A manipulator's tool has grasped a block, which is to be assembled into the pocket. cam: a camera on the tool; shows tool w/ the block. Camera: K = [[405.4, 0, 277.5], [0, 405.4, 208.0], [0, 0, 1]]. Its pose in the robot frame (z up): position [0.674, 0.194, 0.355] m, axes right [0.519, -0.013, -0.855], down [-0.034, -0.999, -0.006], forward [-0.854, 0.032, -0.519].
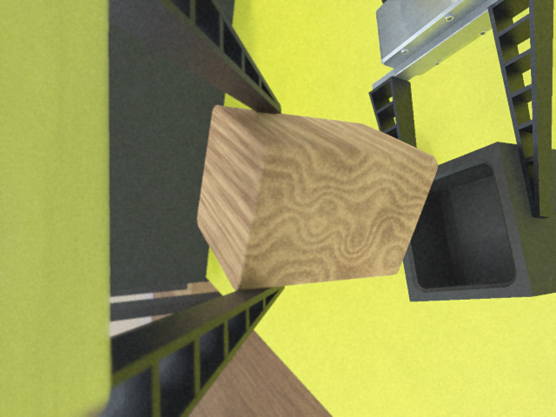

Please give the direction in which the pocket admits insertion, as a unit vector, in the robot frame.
[0.04, 0.00, -1.00]
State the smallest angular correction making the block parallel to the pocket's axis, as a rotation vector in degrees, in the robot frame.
[0, 1, 0]
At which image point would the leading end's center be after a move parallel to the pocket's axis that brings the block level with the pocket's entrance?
(442, 197)
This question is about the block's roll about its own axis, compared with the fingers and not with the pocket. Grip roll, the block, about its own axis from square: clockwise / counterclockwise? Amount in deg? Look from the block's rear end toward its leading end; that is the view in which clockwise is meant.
Clockwise, 28.1 deg
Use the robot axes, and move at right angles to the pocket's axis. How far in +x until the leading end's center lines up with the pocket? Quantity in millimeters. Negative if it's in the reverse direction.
3.2
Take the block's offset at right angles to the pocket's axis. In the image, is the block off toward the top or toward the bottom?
Top
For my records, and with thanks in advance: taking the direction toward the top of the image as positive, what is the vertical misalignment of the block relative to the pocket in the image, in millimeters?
+17.7 mm
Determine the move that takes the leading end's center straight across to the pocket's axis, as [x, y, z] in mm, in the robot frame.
[3.2, -17.8, 0.1]
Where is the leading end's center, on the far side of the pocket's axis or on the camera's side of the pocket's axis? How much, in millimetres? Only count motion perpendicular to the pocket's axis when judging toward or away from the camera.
Far side, 3.6 mm
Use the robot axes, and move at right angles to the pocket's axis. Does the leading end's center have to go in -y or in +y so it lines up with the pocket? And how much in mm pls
-y, 17.8 mm
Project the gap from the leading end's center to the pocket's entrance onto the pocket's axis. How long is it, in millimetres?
46.6 mm
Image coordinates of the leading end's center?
(376, 195)
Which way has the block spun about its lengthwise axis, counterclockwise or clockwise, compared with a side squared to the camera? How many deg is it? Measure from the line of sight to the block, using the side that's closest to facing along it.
Clockwise, 23.4 deg
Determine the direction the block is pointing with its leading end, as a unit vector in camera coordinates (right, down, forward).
[0.88, 0.00, 0.47]
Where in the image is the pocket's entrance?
(448, 230)
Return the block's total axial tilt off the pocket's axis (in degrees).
1.0 deg
